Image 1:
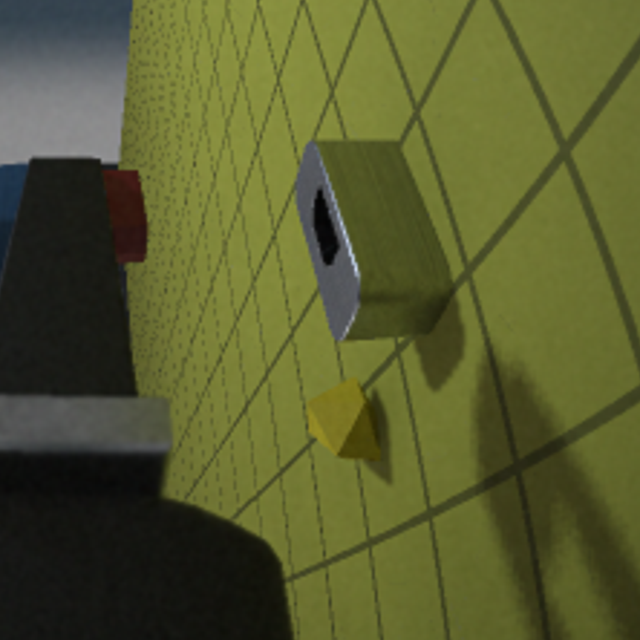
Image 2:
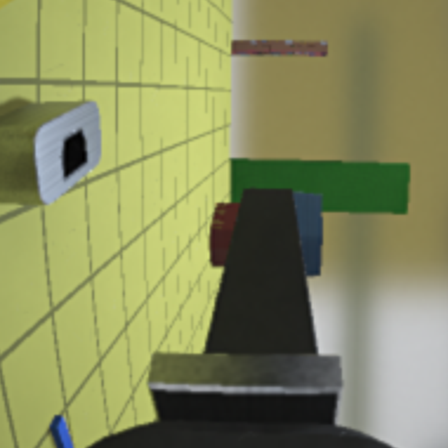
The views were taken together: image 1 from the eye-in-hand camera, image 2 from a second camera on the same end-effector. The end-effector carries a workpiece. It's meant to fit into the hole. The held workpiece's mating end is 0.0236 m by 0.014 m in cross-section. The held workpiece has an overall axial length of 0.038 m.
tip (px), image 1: [142, 219]
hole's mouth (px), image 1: [324, 229]
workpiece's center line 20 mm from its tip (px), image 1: [61, 221]
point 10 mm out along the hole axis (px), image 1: [292, 230]
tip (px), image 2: [214, 231]
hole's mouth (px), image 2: [74, 152]
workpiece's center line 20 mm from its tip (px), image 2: [270, 233]
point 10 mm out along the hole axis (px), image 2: [98, 152]
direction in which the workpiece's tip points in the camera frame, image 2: [-1.00, -0.03, 0.04]
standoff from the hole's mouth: 5.72 cm
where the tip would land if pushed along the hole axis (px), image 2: [66, 226]
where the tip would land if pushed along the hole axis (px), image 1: [359, 212]
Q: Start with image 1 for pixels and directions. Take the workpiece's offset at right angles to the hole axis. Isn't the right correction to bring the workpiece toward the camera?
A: No
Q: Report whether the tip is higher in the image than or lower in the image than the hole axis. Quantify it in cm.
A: 0.42 cm higher
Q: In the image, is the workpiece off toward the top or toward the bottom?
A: Top
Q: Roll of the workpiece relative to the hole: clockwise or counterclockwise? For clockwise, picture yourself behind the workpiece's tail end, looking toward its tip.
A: counterclockwise
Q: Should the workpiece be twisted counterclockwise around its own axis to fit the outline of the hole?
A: no
